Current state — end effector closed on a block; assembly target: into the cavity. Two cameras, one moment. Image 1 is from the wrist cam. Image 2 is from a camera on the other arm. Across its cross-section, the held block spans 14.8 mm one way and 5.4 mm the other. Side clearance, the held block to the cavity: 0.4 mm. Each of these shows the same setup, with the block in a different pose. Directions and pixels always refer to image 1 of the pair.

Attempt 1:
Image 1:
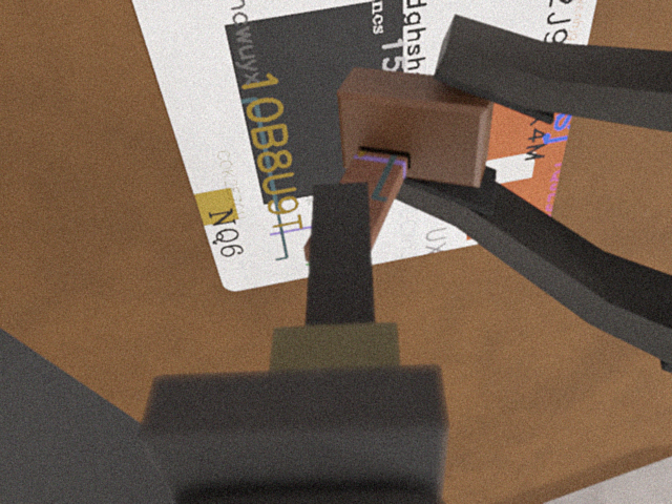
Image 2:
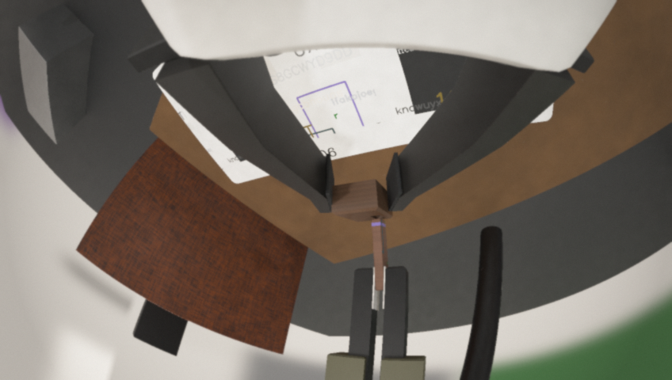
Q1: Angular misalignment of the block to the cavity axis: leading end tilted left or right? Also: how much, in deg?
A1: 0 degrees
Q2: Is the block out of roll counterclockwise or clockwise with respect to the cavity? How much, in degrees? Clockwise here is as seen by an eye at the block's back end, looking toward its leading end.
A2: 0 degrees
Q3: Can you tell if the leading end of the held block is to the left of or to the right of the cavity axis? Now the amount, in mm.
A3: 0 mm
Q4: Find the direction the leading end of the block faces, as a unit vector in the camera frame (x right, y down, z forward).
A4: [0.33, -0.66, 0.67]

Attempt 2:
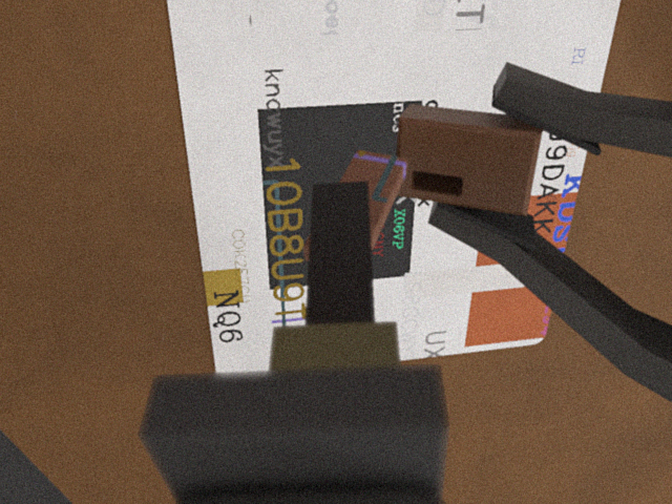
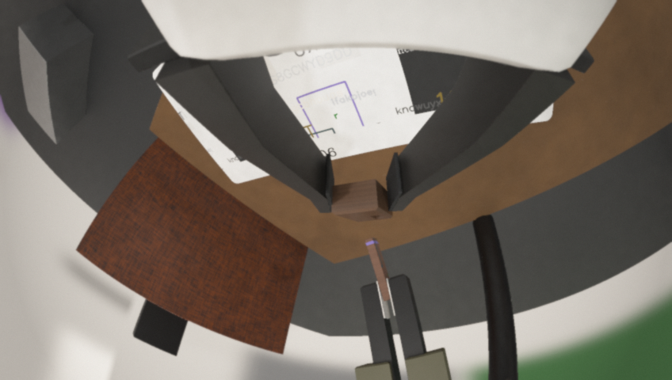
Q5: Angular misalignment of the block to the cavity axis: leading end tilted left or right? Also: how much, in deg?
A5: 0 degrees
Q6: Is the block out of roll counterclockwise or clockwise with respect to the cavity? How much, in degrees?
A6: clockwise, 3 degrees
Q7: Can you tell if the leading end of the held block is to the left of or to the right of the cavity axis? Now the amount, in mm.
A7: left, 14 mm
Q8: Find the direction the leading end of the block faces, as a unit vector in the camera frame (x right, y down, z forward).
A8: [0.33, -0.66, 0.67]
